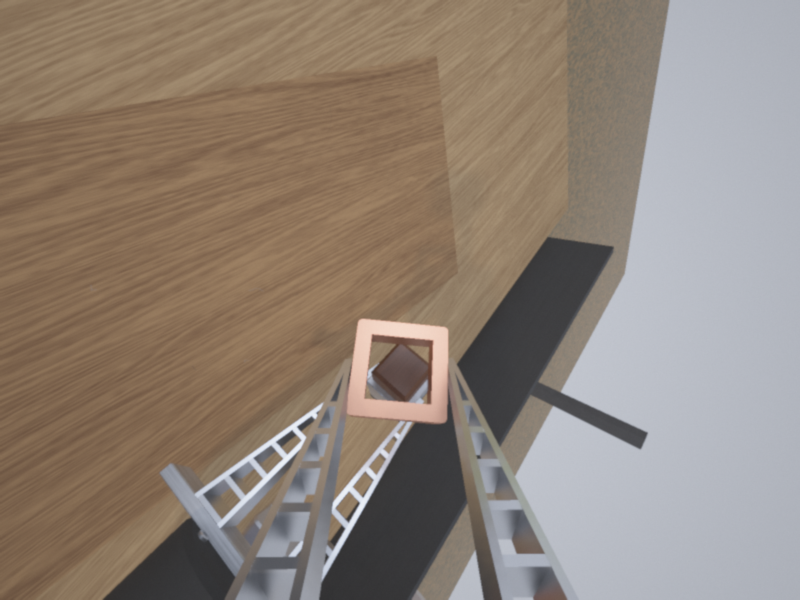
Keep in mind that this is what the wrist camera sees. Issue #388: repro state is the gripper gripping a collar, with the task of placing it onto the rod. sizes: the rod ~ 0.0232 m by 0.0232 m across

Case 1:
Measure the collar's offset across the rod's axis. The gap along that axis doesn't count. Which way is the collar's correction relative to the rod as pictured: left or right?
Right
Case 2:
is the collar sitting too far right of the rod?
no
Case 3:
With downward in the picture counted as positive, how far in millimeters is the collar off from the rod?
+8.2 mm
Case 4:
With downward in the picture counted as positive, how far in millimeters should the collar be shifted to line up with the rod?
-8.2 mm
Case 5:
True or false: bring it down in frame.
False
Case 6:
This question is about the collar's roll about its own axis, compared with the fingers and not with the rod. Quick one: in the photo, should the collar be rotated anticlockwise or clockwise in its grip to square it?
It should be rotated anticlockwise in its grip.
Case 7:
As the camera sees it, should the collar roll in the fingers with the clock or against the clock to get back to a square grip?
against the clock
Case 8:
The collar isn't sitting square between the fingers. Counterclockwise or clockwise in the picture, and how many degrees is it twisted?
Clockwise, 5°
